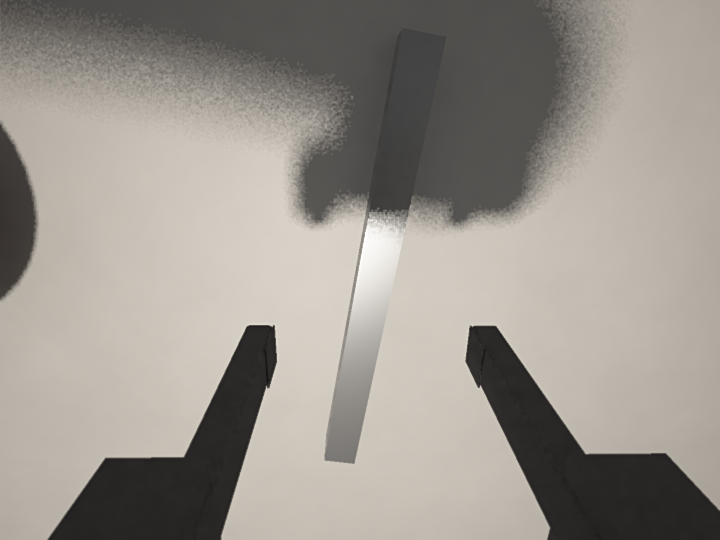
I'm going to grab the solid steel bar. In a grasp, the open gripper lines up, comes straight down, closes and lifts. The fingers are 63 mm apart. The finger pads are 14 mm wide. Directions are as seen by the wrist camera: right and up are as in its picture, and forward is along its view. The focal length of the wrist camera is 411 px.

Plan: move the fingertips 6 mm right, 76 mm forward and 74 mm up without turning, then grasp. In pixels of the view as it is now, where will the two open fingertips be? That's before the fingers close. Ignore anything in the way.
(318, 173) and (440, 174)

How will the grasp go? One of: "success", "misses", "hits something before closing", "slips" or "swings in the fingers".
swings in the fingers
